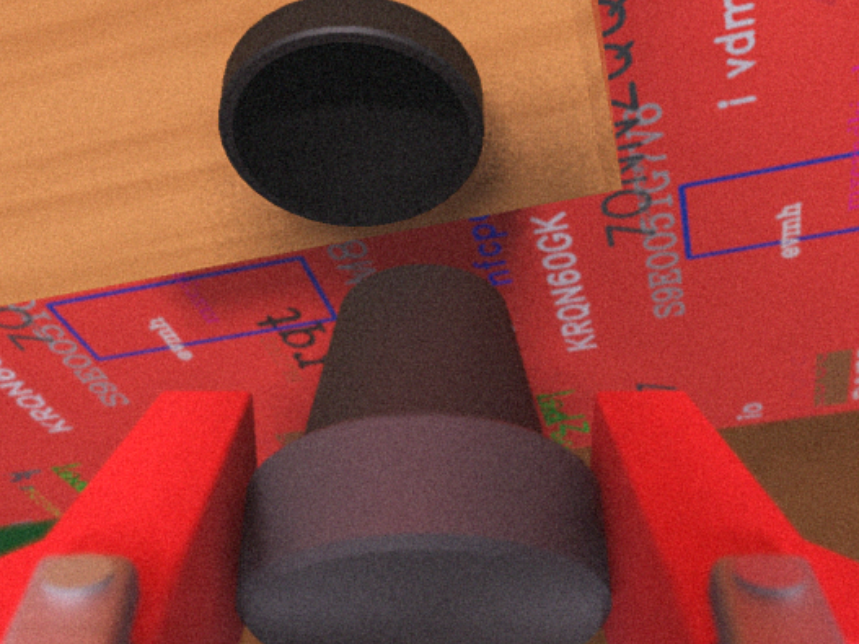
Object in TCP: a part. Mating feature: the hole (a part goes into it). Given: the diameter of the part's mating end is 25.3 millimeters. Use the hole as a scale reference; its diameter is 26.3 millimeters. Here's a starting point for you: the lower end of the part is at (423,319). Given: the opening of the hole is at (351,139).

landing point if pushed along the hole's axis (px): (423,205)
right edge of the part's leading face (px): (508,321)
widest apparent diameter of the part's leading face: 170 px
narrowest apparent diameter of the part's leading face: 103 px
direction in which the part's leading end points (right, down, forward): [0.00, -0.86, 0.52]
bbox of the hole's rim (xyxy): [232, 43, 468, 219]
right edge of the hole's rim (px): (469,143)
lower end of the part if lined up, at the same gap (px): (346,257)
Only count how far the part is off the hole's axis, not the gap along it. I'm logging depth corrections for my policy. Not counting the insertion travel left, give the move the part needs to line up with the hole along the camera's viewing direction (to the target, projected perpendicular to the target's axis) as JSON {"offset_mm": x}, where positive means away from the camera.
{"offset_mm": -10.2}
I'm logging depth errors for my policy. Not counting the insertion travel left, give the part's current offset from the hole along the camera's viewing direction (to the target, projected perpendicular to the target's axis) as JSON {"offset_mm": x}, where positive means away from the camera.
{"offset_mm": 10.2}
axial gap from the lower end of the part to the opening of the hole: 17.0 mm
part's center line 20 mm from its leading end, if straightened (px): (423,476)
